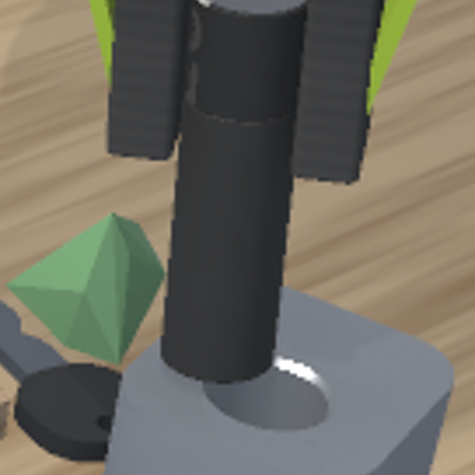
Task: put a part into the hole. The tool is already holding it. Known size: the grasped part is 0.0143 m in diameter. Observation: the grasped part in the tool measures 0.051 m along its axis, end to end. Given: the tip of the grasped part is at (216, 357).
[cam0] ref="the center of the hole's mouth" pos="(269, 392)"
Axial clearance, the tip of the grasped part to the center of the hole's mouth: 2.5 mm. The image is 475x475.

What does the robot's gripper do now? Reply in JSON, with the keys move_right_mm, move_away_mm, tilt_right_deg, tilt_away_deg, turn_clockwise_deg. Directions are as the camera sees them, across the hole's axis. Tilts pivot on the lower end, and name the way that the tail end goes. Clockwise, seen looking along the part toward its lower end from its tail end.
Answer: {"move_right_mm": 7.4, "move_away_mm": -1.7, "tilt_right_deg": 5, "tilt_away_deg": -2, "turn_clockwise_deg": 0}
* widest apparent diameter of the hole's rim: 123 px
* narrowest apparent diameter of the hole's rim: 65 px
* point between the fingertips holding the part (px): (237, 140)
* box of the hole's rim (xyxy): [208, 358, 329, 427]
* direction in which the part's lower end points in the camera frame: [-0.01, 0.84, 0.55]
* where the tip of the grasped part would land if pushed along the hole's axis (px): (213, 373)
